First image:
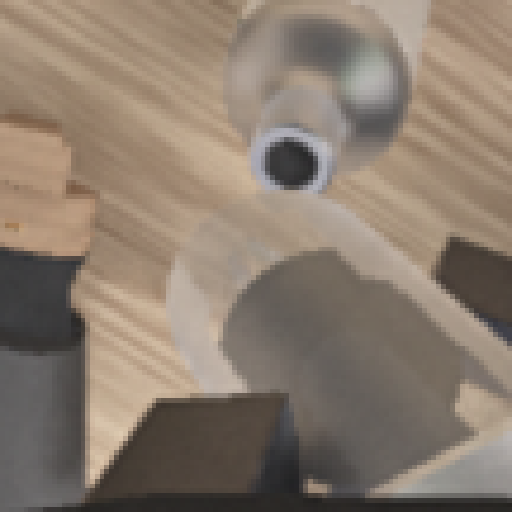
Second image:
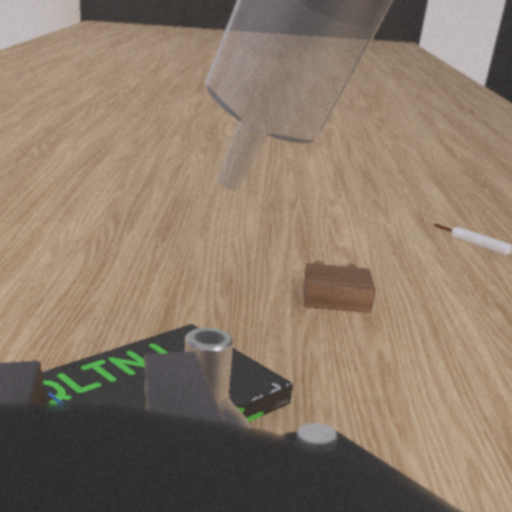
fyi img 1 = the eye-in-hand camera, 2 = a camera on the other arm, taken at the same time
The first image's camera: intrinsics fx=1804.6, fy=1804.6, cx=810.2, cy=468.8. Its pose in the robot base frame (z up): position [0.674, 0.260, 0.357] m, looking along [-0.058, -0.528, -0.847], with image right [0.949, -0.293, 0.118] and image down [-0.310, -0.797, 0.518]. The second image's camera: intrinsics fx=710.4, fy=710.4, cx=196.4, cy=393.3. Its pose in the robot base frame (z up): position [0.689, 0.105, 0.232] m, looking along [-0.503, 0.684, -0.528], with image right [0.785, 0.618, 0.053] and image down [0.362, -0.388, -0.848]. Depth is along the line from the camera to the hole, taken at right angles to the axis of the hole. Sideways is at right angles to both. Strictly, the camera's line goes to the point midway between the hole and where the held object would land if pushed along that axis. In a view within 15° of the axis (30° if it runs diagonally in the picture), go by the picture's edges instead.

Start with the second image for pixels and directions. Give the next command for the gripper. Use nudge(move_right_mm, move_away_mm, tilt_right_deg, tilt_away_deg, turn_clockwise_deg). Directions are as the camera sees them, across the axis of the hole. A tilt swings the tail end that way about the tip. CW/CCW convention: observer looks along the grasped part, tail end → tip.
nudge(-1.4, -1.0, -19, 12, 0)
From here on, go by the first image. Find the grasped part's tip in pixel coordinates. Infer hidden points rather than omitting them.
[250, 261]
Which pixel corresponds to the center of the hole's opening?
[290, 164]
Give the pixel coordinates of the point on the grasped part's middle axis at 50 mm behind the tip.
[400, 436]
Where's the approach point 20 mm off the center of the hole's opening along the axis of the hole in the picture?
[264, 241]
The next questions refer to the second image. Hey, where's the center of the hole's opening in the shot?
[209, 337]
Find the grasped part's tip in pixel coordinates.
[228, 183]
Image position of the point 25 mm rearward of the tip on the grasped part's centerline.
[297, 34]
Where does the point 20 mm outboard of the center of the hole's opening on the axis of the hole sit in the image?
[216, 233]
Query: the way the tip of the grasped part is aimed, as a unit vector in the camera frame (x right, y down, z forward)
[-0.37, 0.66, 0.66]
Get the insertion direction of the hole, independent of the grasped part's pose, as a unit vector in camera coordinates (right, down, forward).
[-0.05, 0.85, 0.53]
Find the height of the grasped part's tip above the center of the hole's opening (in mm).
28.3 mm
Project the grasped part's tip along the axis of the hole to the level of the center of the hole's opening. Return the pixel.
[216, 335]
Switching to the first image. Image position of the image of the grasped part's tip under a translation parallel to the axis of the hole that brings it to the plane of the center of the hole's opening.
[289, 149]
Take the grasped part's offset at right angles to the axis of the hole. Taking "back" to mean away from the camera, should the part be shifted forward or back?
back
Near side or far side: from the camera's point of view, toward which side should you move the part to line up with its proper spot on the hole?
Far side
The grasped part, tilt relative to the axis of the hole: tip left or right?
left
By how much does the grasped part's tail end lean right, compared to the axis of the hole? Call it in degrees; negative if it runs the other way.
15.3
